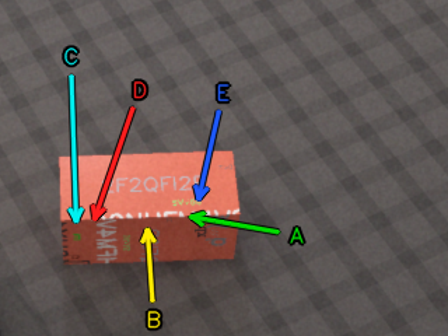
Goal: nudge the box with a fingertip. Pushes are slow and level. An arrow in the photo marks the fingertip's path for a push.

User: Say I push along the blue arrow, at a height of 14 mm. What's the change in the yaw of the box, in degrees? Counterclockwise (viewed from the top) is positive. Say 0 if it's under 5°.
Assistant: -27
